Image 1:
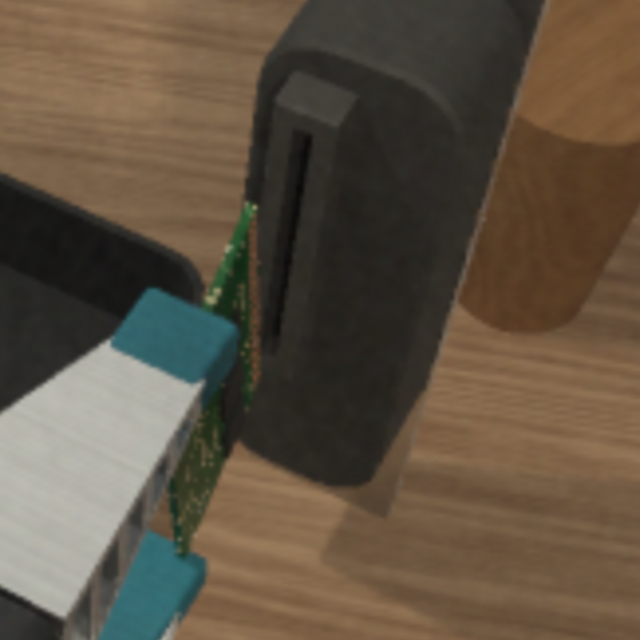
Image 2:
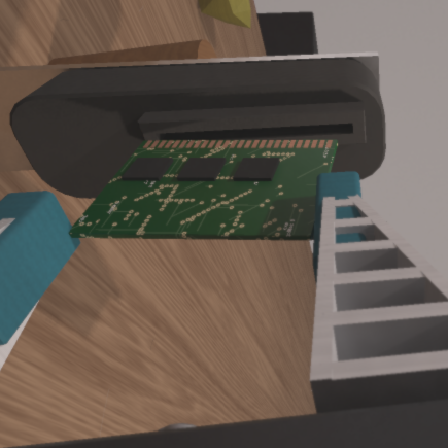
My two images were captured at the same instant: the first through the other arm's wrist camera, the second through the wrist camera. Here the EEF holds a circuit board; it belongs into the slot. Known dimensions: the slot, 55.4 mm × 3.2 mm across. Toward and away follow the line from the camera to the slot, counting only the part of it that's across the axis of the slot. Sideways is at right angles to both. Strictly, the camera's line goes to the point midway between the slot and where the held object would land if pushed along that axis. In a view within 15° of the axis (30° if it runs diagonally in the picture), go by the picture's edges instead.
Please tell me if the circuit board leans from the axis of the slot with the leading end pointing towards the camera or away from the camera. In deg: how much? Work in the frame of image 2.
11° towards

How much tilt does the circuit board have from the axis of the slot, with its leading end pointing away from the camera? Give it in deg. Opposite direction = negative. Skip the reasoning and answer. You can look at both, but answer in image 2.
-11

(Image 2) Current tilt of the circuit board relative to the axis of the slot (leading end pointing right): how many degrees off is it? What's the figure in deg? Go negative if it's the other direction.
+5

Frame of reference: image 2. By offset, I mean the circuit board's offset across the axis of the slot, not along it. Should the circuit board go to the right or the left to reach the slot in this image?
The right

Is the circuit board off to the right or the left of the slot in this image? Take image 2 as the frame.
The left

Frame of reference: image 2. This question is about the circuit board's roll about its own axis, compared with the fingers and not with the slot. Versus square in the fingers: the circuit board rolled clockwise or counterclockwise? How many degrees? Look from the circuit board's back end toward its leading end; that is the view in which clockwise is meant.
3° counterclockwise

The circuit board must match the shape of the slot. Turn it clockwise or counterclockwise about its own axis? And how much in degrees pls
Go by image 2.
2° clockwise

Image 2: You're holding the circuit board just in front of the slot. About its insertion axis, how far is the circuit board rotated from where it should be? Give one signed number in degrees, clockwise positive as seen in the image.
-2°
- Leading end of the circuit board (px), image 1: [254, 297]
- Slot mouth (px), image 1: [283, 254]
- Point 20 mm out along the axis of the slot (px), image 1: [226, 341]
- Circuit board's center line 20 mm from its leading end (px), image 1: [210, 402]
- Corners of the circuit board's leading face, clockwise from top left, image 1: [246, 204], [257, 207], [260, 375], [251, 372]
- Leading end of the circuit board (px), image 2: [240, 142]
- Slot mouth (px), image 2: [256, 133]
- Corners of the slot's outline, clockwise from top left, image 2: [155, 133], [352, 123], [353, 133], [159, 144]
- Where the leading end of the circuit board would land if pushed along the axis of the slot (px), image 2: [244, 130]
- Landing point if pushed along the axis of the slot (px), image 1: [275, 265]
